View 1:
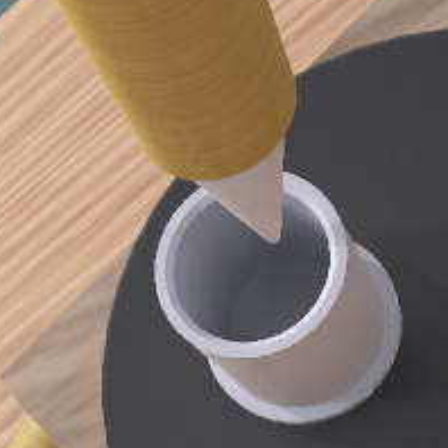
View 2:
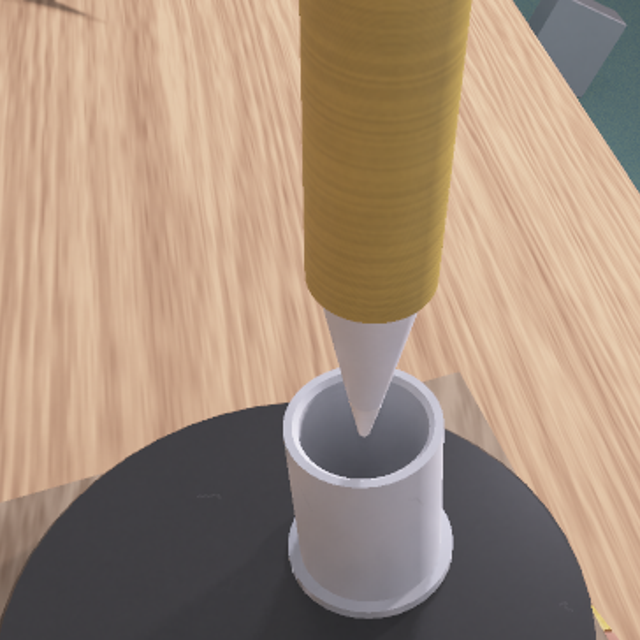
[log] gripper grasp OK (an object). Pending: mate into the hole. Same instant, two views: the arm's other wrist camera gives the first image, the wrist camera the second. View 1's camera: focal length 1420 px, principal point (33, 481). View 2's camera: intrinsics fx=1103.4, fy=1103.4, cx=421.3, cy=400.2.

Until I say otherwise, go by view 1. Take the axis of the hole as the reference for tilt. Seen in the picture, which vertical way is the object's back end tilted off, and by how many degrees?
Up, 5°
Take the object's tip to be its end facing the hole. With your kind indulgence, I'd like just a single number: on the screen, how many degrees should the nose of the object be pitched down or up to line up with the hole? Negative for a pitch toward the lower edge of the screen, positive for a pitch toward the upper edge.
+5°
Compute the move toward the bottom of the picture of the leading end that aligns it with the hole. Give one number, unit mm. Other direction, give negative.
1.8
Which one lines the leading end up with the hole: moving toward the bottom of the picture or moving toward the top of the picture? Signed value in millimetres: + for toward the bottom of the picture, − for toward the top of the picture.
1.8
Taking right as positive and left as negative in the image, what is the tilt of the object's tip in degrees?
-2°
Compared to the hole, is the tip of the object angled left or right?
Left.
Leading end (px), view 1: (273, 237)
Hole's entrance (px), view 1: (248, 262)
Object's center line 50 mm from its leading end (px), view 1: (172, 14)
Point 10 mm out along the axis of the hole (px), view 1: (228, 237)
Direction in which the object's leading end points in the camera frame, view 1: [0.33, 0.24, 0.91]
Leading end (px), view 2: (364, 431)
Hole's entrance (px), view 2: (363, 423)
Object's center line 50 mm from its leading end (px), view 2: (377, 166)
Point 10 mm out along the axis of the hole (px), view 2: (360, 378)
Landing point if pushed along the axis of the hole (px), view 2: (365, 445)
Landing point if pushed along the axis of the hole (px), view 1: (279, 244)
